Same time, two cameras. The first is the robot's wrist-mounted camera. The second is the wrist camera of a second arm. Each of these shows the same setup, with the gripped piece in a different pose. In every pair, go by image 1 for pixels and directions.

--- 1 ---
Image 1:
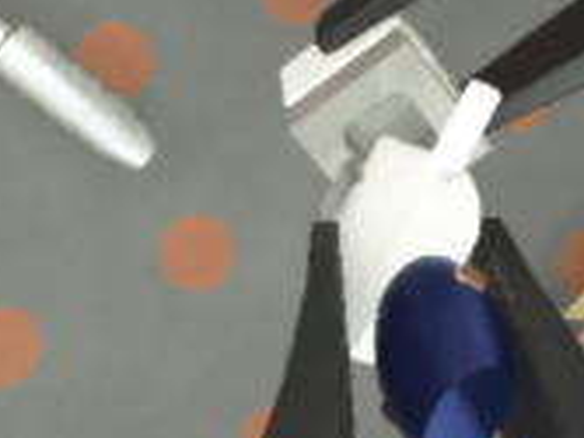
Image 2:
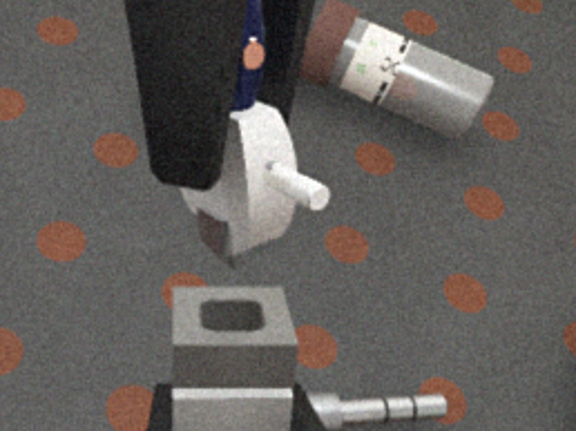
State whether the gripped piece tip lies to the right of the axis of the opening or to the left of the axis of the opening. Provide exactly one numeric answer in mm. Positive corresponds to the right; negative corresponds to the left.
-5.2

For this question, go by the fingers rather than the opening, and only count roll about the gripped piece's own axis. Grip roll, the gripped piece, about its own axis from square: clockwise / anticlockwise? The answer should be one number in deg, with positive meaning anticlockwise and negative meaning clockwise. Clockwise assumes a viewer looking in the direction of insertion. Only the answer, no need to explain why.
-26

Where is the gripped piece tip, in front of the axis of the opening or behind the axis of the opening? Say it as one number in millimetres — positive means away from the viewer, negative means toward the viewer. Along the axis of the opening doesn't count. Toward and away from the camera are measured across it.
+1.0

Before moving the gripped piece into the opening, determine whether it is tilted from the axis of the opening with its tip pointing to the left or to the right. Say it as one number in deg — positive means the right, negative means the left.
-5
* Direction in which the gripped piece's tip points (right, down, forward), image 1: [-0.18, -0.40, 0.90]

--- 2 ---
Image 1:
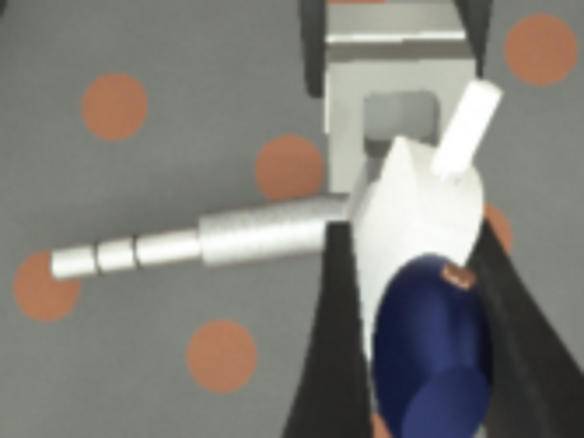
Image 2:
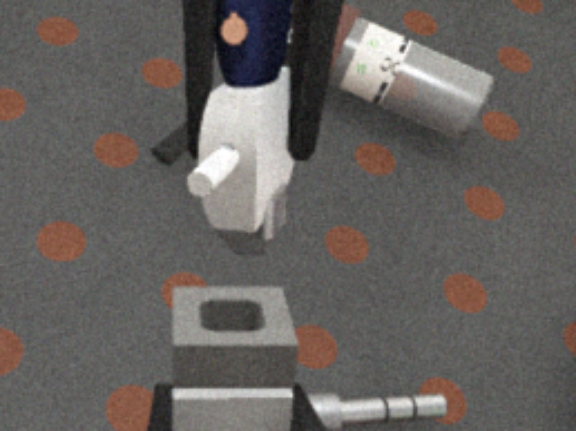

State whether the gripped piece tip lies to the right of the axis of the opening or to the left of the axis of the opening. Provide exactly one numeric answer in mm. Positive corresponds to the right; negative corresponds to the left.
-3.0

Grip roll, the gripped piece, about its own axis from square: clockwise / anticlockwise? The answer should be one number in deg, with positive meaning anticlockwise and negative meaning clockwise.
-22

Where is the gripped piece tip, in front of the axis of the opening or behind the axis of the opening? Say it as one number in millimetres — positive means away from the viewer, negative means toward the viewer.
+2.0

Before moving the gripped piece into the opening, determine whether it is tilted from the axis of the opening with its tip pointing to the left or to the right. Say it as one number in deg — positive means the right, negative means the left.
-3
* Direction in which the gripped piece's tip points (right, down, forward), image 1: [-0.06, -0.39, 0.92]

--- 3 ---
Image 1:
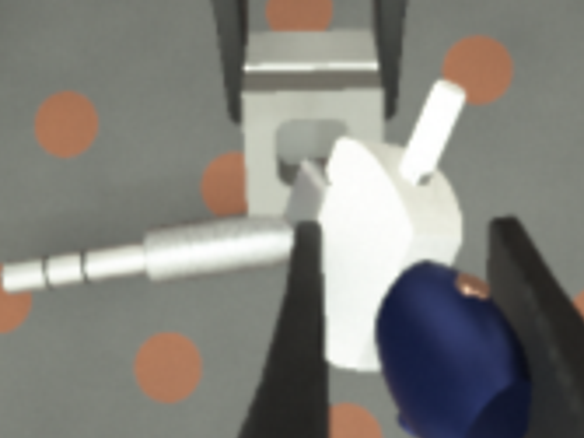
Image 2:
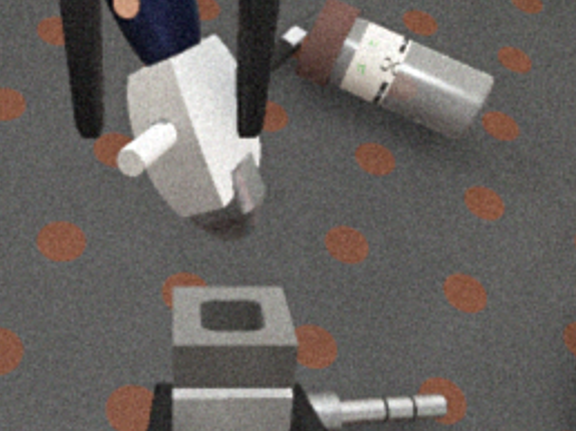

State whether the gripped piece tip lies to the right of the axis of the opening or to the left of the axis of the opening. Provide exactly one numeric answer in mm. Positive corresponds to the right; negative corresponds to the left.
-0.1

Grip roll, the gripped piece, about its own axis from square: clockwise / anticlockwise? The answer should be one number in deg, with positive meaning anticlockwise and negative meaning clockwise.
-23

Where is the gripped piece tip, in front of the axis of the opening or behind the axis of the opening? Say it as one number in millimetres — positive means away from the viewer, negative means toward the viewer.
-4.7

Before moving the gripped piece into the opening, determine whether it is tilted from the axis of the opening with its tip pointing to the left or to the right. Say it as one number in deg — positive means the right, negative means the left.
-21
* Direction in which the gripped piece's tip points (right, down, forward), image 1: [-0.37, -0.46, 0.81]
